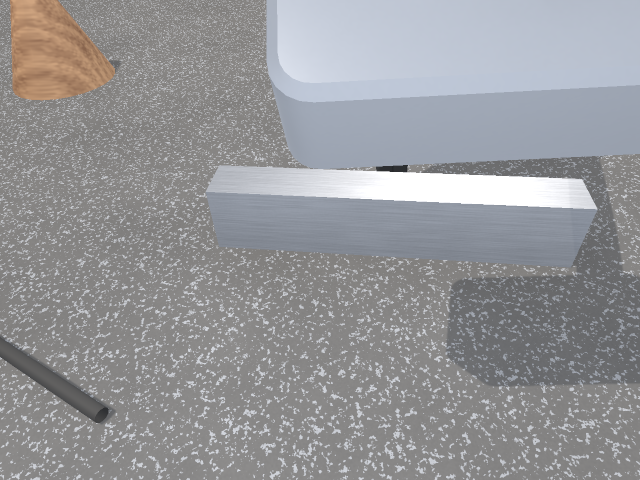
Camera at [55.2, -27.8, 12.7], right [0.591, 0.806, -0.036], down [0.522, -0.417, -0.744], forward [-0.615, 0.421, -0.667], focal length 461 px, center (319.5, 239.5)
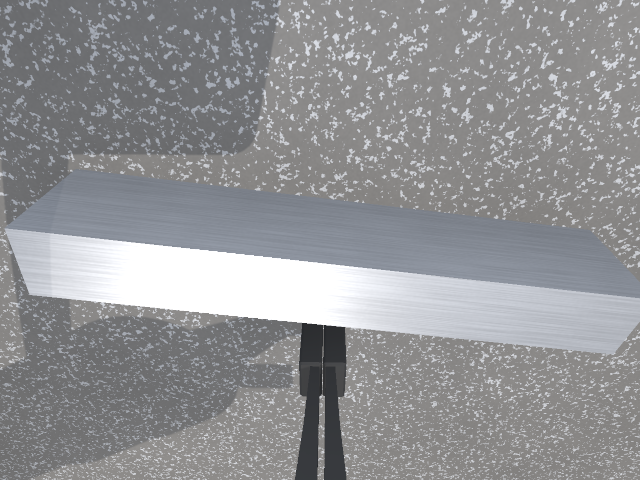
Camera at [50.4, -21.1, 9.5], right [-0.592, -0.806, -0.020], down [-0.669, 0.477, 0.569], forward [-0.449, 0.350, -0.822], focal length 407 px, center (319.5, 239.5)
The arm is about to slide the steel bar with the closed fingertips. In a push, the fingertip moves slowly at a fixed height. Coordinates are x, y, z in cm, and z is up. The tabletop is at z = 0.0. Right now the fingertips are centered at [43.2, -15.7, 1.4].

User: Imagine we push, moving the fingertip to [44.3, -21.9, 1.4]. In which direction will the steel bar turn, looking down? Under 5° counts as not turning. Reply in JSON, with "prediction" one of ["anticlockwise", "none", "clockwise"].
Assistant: {"prediction": "anticlockwise"}
